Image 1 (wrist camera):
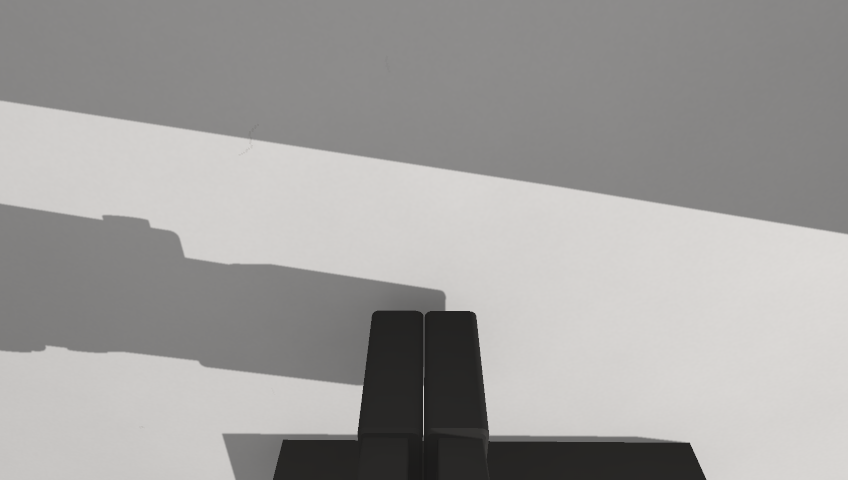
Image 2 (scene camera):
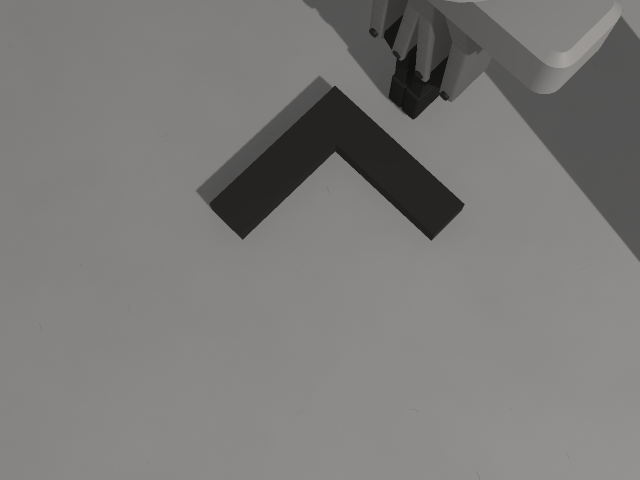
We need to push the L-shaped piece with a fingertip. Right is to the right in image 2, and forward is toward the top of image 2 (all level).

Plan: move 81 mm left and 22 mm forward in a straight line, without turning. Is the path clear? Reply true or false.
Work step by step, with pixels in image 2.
Path of the gripper's tip: [416, 93] to [259, 53]
Height above the table: 4 mm to 4 mm
After 34 mm, a finger hits the L-shaped piece at [337, 93].
Answer: false
